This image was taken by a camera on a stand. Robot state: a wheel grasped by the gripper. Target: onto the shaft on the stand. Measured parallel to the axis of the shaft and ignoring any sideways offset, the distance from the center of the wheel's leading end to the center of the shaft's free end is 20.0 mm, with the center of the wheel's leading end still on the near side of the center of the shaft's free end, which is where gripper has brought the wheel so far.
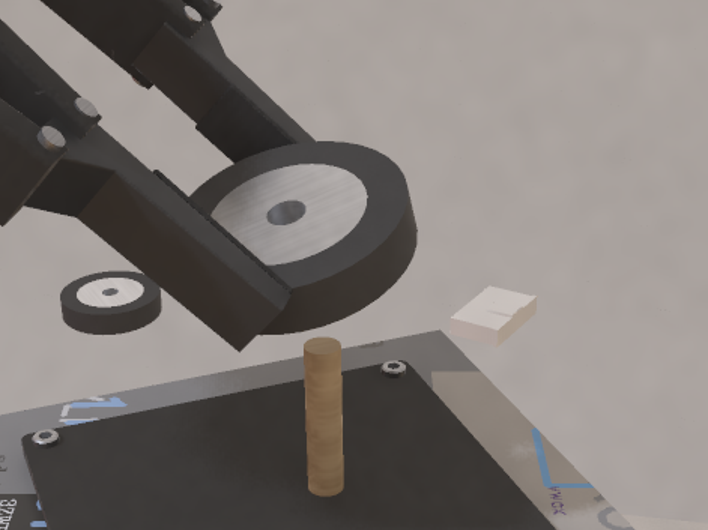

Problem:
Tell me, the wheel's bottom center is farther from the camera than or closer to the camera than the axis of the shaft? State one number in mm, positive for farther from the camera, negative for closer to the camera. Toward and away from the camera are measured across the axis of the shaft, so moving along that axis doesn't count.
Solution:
1
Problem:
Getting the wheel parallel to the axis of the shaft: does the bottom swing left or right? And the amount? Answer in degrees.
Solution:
left, 12°
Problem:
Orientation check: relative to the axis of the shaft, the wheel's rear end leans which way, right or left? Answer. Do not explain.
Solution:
left
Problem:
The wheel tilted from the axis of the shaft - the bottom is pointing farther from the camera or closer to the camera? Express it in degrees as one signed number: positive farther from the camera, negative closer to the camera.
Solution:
13
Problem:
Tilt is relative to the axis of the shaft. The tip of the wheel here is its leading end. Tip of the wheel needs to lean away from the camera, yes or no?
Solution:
No
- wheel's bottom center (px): (299, 257)
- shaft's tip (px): (322, 345)
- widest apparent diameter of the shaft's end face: 38 px
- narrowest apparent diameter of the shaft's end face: 18 px
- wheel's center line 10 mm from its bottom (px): (287, 218)
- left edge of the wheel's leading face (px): (184, 280)
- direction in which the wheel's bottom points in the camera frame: [0.25, 0.72, 0.64]
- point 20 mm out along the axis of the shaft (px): (319, 258)
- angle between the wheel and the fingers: 42°
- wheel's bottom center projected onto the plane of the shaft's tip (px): (302, 343)
